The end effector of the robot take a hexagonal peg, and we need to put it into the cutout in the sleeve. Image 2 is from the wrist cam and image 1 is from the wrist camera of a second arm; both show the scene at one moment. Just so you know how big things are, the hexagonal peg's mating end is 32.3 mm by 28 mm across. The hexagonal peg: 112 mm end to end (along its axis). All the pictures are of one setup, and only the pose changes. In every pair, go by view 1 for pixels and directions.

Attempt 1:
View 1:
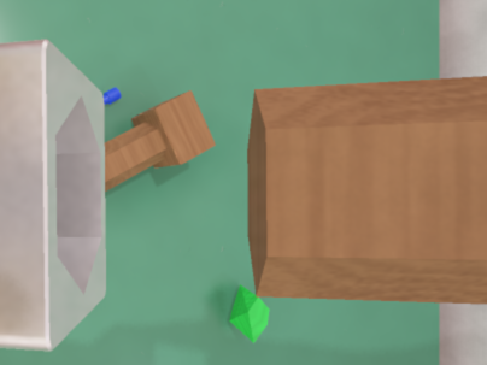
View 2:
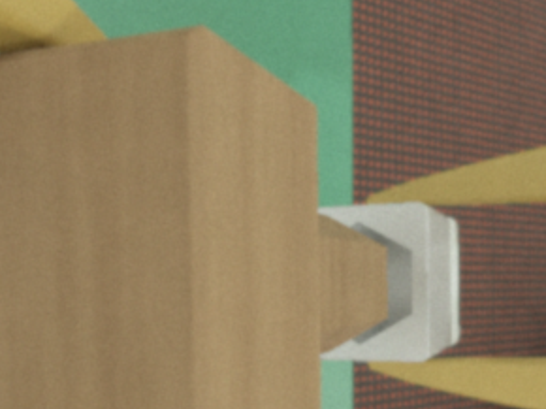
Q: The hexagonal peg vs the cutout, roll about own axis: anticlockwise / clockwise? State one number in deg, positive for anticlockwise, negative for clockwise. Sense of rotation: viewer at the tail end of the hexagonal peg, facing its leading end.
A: 0
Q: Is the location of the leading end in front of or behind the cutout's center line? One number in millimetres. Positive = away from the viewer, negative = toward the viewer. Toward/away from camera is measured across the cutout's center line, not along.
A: 0
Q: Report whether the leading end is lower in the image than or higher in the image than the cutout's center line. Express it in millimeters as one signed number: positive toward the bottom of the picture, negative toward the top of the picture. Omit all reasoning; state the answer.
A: 0
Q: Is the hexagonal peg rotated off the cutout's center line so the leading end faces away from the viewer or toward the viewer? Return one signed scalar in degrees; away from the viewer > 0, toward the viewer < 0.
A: 0
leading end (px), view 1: [255, 193]
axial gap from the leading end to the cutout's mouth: 28 mm

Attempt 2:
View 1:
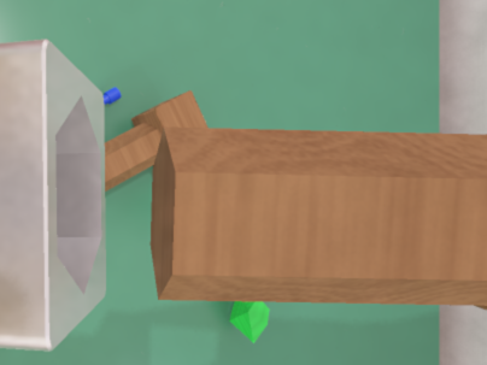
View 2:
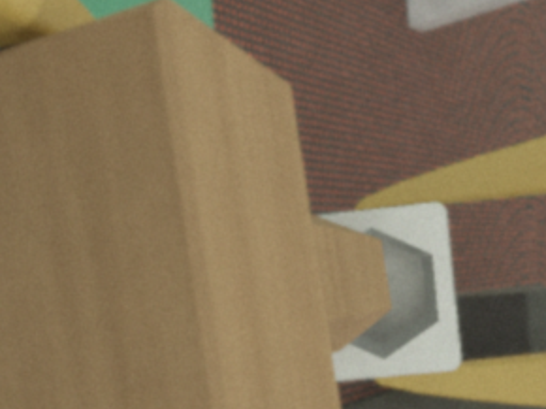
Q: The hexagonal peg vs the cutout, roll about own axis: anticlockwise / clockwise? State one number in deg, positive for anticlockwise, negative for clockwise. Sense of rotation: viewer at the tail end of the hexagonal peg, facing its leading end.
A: 3
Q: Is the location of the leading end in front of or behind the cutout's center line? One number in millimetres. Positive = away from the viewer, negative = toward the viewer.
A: 11
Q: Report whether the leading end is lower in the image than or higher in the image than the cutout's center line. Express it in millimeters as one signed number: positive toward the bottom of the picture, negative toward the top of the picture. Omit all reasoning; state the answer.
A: 4
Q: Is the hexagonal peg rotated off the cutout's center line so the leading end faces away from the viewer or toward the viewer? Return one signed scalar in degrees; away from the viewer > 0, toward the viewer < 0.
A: -14
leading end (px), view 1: [160, 214]
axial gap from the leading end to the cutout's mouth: 12 mm

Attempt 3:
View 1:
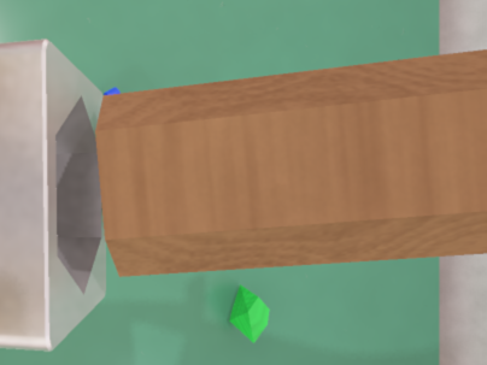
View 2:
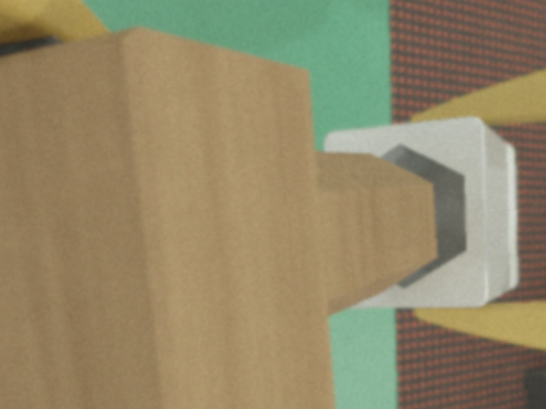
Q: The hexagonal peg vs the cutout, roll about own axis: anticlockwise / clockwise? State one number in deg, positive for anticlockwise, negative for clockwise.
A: 1
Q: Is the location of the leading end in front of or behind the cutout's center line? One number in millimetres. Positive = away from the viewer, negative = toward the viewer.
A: 5
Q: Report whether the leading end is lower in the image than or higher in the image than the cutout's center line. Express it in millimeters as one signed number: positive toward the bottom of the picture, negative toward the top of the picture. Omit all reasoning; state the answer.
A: -1
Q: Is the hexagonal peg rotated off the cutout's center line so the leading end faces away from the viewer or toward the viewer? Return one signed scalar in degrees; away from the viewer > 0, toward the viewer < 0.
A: -4
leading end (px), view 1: [111, 186]
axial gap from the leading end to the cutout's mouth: 4 mm

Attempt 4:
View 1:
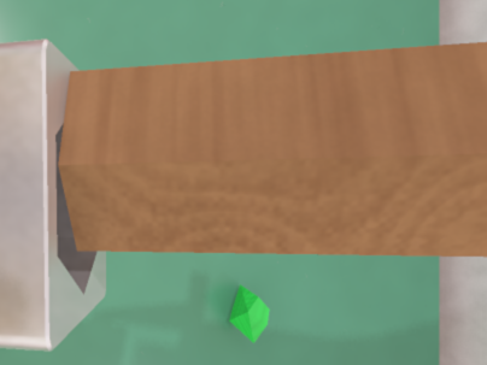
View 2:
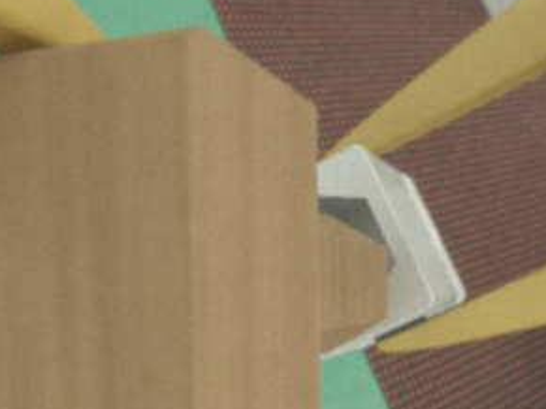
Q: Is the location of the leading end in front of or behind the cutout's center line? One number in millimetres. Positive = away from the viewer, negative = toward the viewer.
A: 2
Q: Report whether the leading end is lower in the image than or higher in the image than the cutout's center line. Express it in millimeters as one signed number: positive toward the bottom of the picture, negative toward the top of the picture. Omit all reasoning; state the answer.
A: -6
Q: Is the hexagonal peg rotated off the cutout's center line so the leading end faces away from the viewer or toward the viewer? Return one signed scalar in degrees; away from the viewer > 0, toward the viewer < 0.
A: 0
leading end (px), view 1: [86, 161]
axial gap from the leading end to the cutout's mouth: 0 mm
